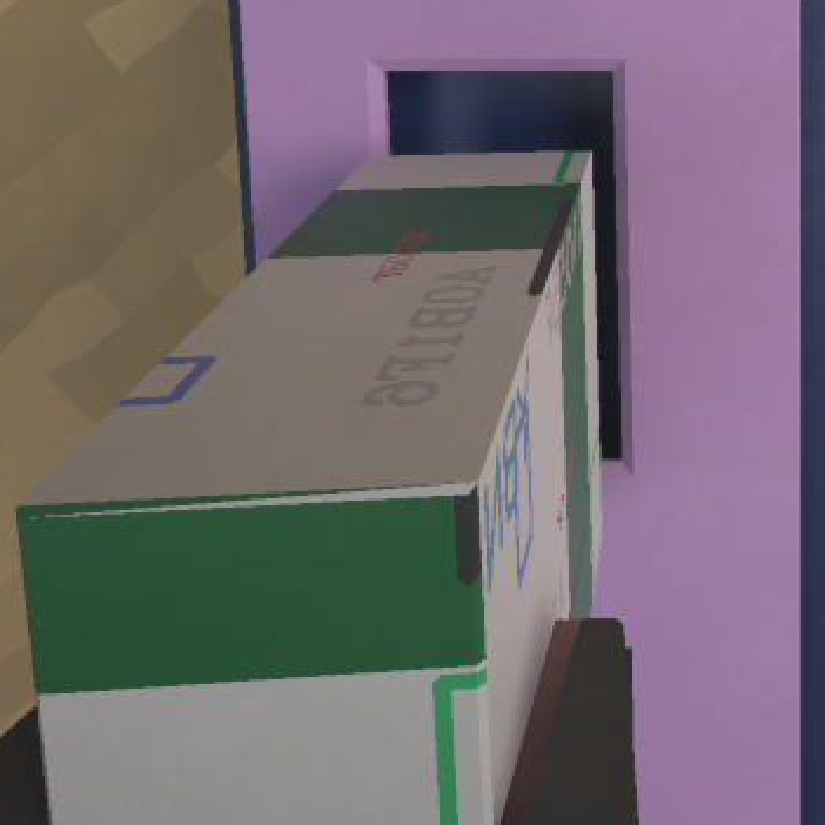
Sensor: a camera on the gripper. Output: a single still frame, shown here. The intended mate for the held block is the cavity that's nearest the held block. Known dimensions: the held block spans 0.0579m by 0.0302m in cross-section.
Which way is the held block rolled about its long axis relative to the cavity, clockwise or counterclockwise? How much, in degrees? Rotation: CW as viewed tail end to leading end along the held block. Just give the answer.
0°
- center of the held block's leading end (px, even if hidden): (490, 348)

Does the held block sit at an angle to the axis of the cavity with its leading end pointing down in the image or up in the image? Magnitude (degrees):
1° up

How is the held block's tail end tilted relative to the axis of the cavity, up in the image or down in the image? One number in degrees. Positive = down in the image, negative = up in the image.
+1

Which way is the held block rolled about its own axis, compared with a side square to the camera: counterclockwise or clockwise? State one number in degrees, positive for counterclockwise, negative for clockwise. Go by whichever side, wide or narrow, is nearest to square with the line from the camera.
+23
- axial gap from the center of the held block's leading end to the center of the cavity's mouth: 0.0088 m
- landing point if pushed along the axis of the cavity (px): (506, 322)

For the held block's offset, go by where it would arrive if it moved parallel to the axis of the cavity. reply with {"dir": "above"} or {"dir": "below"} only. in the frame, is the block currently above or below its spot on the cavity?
{"dir": "below"}

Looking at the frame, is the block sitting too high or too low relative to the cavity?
Too low
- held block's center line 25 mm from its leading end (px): (452, 442)
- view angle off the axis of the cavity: 26°
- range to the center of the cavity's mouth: 18.1 cm
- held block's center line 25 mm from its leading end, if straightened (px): (432, 439)

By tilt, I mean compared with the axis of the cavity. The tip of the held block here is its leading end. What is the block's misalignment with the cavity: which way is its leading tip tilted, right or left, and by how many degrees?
Left, 5 degrees

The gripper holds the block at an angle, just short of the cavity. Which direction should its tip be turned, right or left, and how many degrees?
Right, 5 degrees
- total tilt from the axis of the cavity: 6°
